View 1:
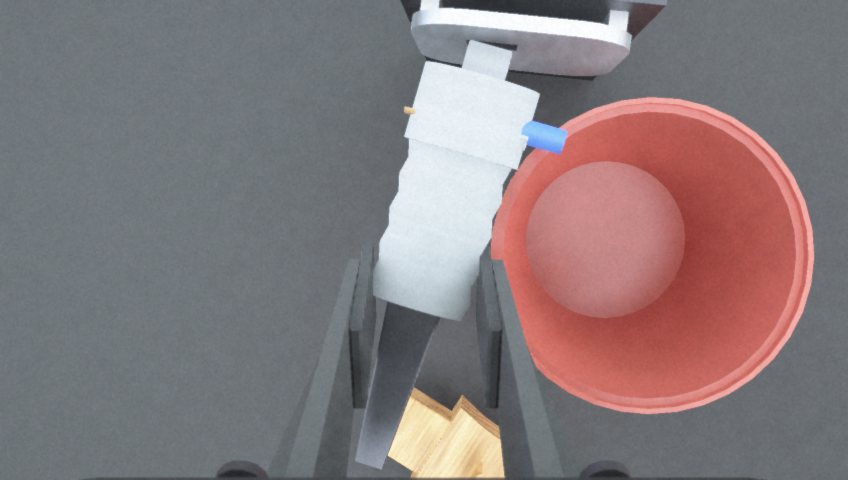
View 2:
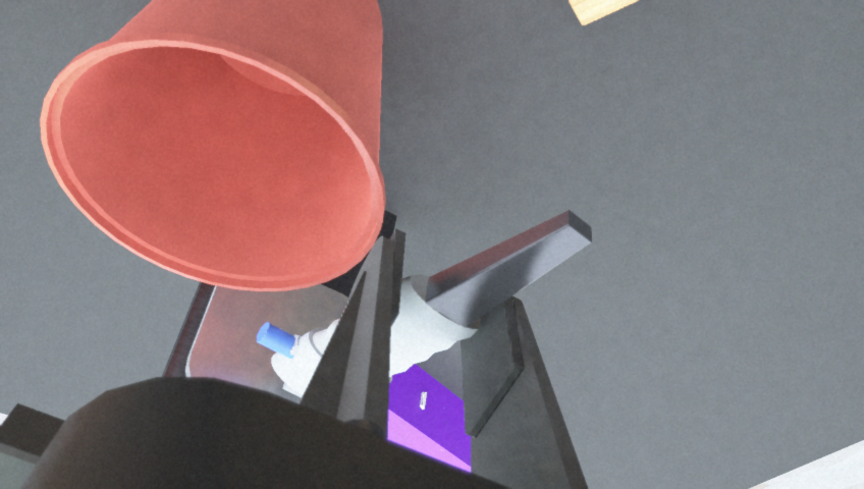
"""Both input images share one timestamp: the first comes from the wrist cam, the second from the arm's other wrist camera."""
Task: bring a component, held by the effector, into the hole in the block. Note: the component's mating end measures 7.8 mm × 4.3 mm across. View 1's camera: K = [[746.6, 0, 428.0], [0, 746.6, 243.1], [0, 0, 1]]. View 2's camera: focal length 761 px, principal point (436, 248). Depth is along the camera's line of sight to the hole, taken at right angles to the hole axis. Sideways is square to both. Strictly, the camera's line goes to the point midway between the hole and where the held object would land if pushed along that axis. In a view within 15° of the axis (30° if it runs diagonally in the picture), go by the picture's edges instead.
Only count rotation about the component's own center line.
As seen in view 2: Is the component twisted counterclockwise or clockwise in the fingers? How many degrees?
Counterclockwise, 4.6°

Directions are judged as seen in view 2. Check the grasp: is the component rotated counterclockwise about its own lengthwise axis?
Yes
